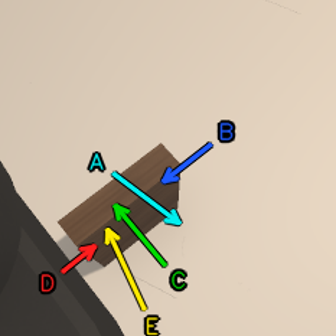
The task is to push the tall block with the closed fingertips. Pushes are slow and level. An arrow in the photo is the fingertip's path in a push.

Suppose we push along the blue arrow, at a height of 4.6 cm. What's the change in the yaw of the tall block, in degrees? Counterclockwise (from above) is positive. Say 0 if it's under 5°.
0
